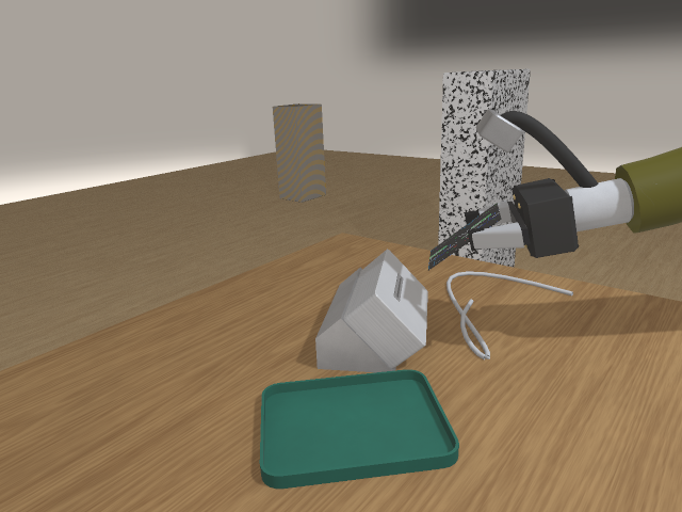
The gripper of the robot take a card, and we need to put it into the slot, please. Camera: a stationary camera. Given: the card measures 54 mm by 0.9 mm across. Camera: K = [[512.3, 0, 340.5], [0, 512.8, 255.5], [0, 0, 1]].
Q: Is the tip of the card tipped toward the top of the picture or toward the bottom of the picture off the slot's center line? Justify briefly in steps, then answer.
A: Tip at (429,260)
50 mm back along its center line: (468,232)
If it were straight, that would be at (467,230)
The difference has a component of 2.4 px toward the bottom of the picture
At about 1.0 px/mm, that's 2.4 / 1.0 = 2.4 mm
Its back end leans asin(2.4 / 50) = 3° that way, so its tip points toward the top of the picture
Answer: Up
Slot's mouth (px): (399,286)
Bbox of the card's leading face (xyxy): [428, 251, 430, 270]
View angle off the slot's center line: 72°
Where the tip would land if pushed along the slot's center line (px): (398,285)
